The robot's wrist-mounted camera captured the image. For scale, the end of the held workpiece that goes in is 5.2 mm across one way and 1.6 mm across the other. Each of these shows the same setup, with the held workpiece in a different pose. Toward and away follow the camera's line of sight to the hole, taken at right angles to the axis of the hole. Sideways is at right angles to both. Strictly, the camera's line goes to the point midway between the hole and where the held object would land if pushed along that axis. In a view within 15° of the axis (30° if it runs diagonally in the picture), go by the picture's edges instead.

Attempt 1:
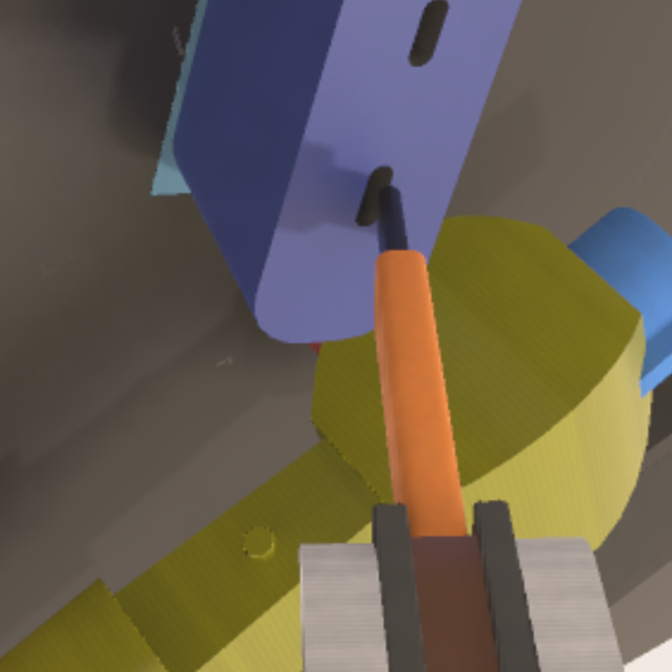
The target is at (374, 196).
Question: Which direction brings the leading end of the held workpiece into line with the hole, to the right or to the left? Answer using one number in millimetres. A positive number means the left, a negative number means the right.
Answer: +0.2
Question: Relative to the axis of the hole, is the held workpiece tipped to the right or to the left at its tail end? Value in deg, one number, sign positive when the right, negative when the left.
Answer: -15
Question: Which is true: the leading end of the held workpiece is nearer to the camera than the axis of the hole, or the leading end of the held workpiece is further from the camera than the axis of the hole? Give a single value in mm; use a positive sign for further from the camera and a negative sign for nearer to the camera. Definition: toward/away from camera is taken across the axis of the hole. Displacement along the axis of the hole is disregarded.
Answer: +1.8

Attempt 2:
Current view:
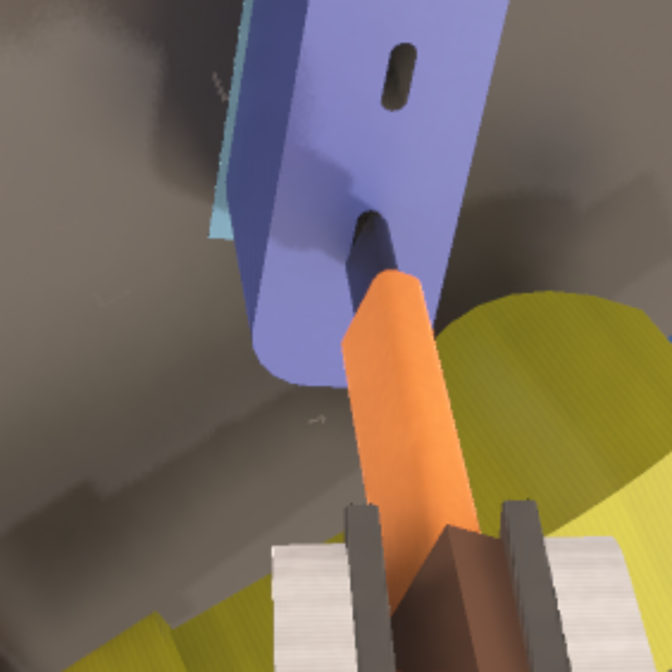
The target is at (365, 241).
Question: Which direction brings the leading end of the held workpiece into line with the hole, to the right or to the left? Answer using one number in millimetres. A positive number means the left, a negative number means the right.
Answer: 0.0
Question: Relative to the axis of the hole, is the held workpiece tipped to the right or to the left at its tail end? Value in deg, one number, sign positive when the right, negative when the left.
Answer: -3
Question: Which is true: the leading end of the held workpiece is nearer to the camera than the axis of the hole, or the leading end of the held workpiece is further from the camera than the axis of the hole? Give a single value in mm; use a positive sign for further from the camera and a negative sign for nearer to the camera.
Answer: 0.0

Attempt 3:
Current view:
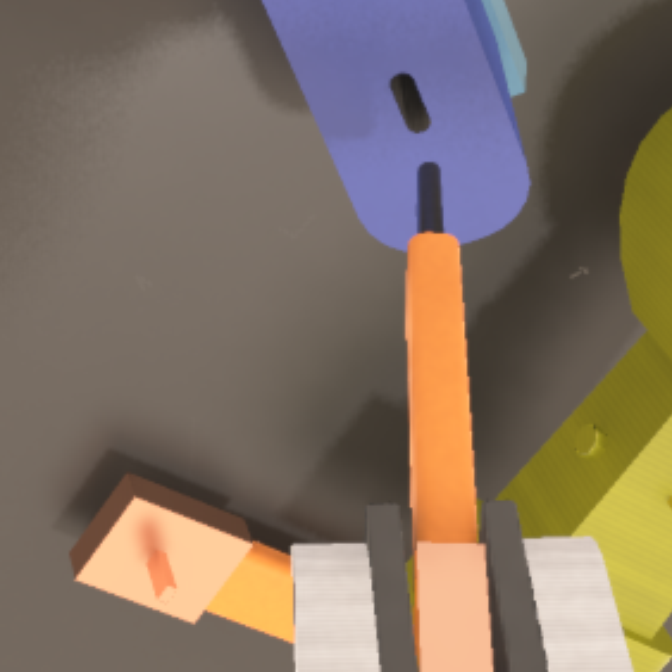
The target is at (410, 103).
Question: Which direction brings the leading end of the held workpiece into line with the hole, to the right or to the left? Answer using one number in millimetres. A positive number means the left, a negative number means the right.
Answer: +0.4
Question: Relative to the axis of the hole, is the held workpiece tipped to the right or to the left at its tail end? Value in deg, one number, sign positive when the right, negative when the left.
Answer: -4
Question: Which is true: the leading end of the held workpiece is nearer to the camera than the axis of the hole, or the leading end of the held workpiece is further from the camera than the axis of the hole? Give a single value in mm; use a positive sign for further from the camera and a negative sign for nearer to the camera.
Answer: +1.5

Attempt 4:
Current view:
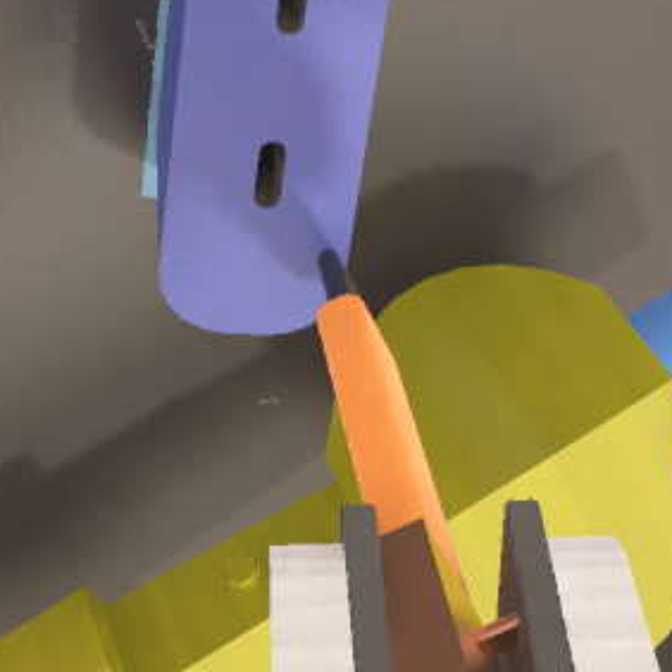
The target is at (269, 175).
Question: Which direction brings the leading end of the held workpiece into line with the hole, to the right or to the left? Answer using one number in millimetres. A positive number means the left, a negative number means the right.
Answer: +3.7
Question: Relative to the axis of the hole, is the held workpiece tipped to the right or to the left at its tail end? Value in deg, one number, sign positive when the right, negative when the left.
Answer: +3
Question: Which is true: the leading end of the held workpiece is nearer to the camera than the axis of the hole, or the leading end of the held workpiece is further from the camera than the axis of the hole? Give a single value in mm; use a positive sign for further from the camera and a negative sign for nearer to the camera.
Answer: +9.2

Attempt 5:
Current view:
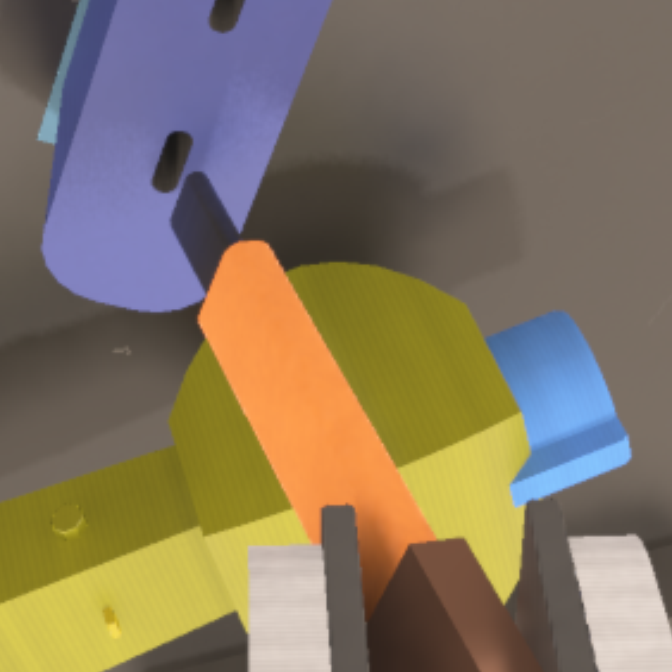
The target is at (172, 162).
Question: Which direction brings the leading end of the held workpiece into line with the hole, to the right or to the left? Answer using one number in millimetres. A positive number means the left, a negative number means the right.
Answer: +1.1
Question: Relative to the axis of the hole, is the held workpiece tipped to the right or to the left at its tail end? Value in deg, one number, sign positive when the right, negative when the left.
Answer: +22
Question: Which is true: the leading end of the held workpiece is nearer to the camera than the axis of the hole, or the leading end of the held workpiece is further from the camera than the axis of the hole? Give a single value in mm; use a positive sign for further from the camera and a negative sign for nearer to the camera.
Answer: +1.1

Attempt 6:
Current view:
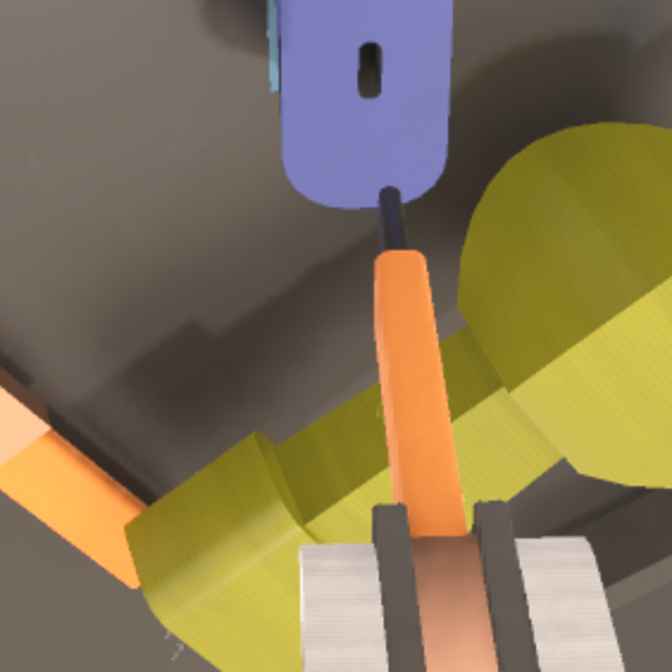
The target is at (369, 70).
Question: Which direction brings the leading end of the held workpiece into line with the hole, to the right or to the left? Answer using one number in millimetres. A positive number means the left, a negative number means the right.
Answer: 0.0
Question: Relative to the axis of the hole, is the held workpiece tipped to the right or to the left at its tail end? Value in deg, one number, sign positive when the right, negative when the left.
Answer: 0
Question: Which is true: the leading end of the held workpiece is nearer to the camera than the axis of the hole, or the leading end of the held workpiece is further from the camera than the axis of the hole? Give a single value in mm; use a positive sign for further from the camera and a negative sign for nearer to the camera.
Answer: 0.0

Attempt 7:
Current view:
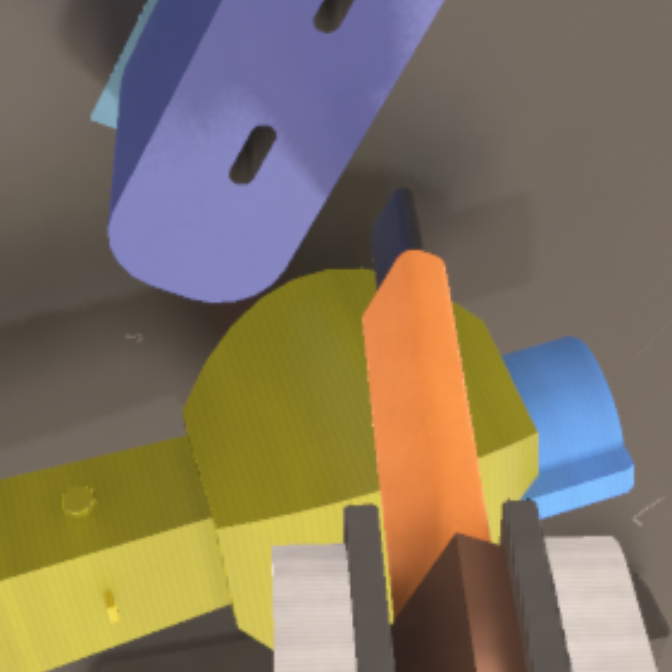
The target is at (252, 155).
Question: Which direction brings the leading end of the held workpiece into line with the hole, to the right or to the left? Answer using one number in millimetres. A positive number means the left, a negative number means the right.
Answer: +9.5
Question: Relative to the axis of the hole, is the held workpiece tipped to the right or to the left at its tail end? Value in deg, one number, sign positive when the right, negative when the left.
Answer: 0
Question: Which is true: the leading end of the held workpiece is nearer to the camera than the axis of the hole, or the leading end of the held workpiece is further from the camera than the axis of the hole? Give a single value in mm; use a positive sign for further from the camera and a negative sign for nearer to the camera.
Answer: +5.3

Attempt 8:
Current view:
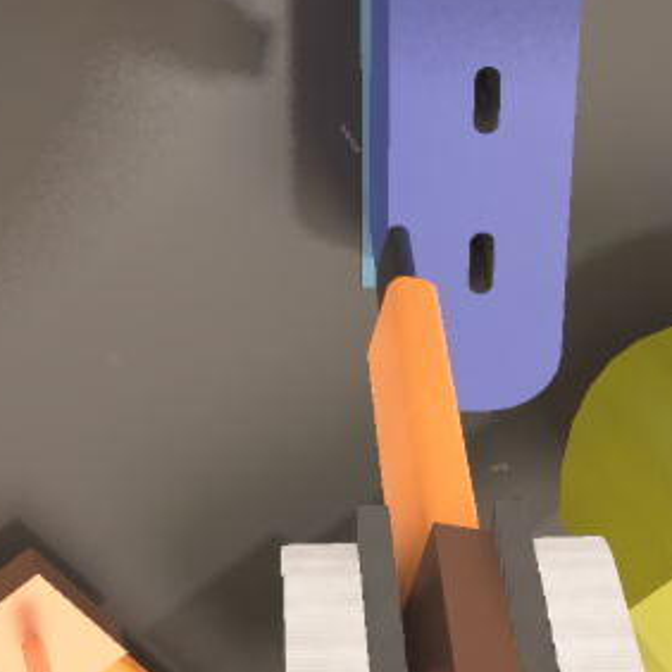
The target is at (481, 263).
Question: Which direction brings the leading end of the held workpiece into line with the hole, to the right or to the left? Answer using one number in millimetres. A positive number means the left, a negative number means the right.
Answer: -6.3
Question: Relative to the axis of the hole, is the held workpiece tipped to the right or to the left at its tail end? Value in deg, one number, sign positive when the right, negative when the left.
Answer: 0
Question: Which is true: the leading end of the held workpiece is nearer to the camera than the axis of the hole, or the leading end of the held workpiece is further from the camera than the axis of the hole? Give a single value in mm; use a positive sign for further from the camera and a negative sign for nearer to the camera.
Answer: -5.8
